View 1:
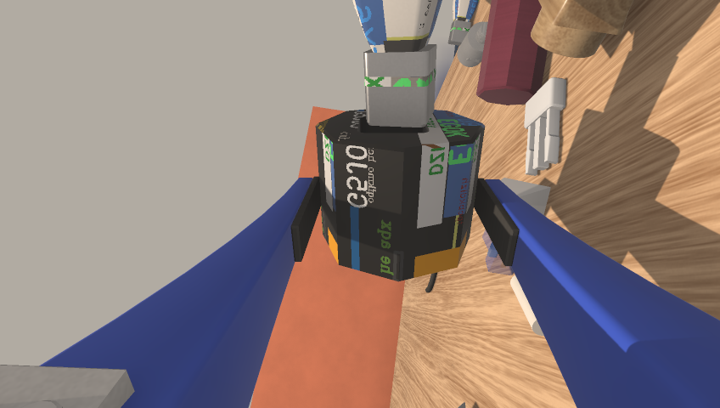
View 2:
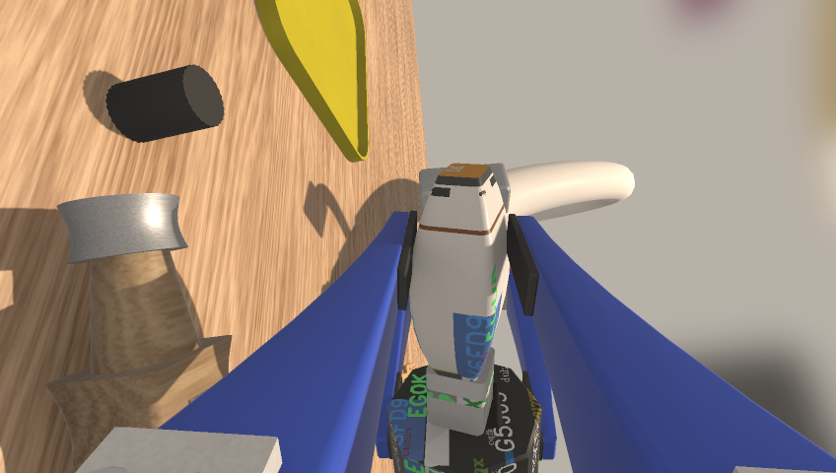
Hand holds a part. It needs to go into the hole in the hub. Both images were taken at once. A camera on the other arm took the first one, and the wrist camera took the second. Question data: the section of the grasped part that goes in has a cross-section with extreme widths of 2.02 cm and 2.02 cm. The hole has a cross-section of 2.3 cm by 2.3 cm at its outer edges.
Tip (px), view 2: (460, 410)
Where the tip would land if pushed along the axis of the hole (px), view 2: (460, 412)
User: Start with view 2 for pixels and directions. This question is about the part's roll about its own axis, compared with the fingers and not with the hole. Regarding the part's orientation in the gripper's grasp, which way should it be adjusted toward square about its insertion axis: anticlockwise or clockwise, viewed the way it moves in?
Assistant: Anticlockwise
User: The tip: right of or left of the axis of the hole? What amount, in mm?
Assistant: Left, 3.2 mm
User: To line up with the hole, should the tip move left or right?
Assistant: Right
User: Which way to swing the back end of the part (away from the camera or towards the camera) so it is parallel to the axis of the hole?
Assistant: Towards
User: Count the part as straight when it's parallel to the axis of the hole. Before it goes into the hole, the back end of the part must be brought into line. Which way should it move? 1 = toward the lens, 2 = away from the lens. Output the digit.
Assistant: 1
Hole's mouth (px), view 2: (469, 402)
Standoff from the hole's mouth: 0.9 mm
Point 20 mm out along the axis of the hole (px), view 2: (468, 360)
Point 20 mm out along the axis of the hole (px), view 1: (394, 61)
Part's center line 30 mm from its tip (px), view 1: (401, 22)
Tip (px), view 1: (401, 118)
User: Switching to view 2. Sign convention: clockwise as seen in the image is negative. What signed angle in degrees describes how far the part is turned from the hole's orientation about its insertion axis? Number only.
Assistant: -15
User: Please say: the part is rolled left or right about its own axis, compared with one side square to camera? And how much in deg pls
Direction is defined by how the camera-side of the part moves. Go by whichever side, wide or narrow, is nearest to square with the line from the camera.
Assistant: Left, 13°
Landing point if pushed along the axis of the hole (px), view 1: (401, 121)
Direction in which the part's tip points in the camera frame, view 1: [0.06, 0.88, 0.48]
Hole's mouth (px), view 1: (392, 124)
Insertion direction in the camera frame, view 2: [0.07, 0.91, 0.41]
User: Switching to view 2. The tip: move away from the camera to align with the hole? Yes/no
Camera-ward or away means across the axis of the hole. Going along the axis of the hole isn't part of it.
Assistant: Yes
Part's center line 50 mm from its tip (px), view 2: (462, 289)
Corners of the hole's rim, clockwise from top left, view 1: (360, 116), (423, 116), (430, 133), (356, 133)
